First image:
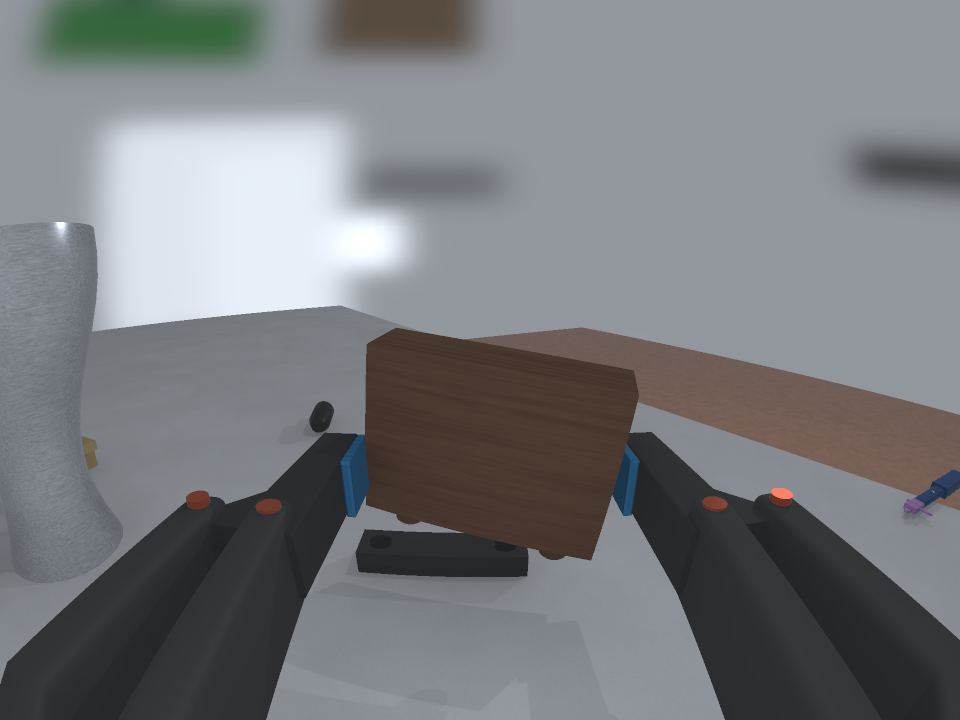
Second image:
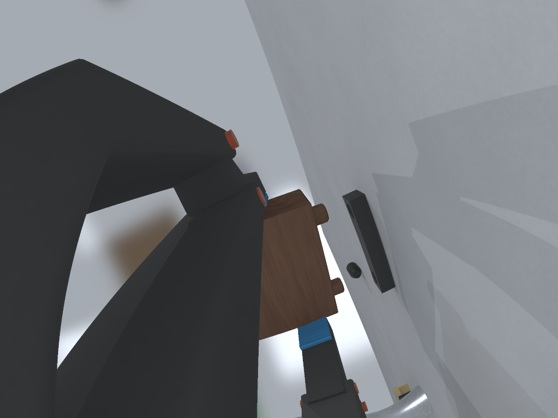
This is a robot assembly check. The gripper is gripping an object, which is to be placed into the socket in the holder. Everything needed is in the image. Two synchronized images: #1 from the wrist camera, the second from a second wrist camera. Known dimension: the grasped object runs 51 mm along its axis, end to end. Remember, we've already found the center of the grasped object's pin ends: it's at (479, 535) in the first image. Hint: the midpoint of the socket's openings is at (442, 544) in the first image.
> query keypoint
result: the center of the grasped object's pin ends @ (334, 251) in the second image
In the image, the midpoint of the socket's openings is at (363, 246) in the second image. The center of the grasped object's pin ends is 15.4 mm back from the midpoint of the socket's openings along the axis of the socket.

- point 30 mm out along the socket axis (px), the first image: (439, 461)
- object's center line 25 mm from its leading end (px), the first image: (490, 458)
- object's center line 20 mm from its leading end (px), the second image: (291, 268)
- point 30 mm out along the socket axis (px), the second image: (309, 270)
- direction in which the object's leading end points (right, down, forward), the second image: [0.94, -0.33, 0.04]
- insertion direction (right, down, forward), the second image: [0.91, -0.41, -0.09]
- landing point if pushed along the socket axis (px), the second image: (366, 237)
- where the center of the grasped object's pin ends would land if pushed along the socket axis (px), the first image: (479, 578)
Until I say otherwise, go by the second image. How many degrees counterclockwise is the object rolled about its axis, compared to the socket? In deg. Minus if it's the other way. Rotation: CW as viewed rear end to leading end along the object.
-14.1
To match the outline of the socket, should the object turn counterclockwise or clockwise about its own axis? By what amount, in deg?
14.1° counterclockwise
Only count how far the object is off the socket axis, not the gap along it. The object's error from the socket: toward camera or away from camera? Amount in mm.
Toward camera, 20.4 mm.
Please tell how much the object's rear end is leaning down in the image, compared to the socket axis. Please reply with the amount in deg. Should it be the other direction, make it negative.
-2.7
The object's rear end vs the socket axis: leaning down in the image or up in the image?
up
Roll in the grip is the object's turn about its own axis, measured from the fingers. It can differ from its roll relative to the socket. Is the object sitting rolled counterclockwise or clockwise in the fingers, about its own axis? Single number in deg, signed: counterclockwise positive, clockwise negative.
-14.5
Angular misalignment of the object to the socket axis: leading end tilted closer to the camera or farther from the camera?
farther
